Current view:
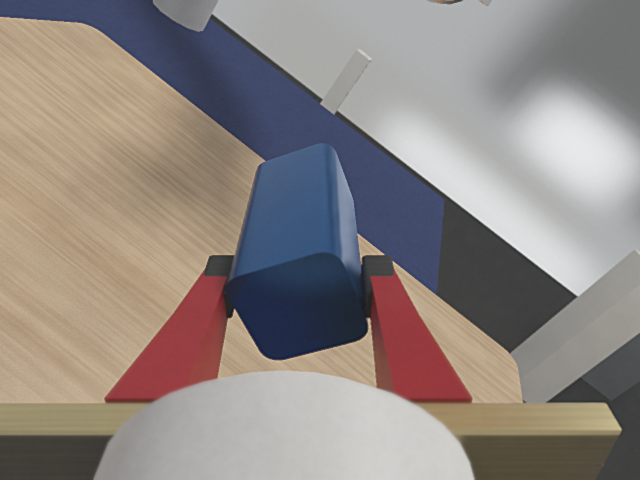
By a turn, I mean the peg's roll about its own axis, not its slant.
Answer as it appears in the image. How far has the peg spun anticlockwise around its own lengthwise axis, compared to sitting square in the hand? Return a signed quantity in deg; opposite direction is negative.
+20
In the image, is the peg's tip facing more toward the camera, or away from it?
Away
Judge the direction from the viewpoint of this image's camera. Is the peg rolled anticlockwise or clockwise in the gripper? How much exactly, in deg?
Anticlockwise, 20°
